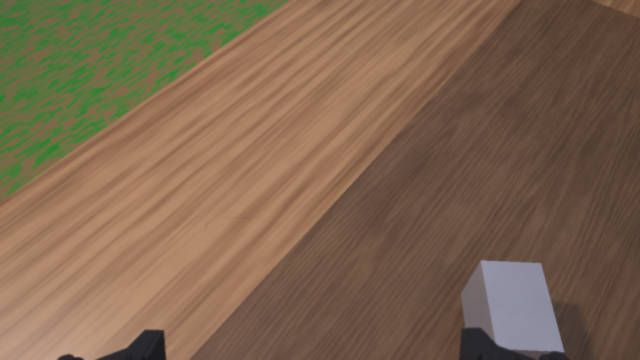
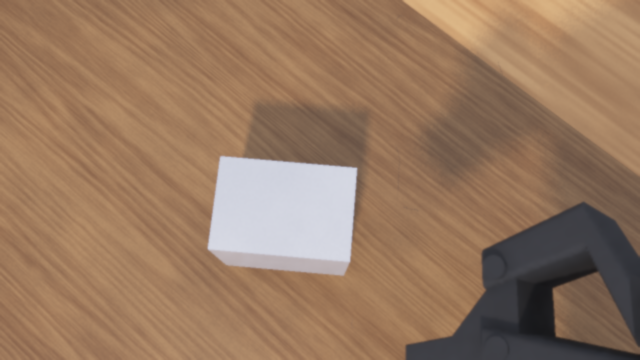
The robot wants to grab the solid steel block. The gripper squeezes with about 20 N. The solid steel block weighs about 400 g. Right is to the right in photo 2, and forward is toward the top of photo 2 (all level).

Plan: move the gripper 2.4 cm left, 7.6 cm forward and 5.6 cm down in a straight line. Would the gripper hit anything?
Yes
